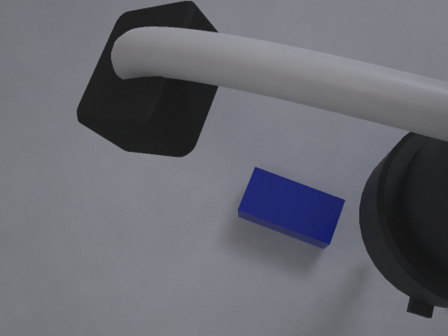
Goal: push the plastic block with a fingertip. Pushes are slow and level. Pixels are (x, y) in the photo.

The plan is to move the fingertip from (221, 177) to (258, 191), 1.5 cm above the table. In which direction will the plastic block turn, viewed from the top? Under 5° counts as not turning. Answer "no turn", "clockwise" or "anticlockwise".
no turn
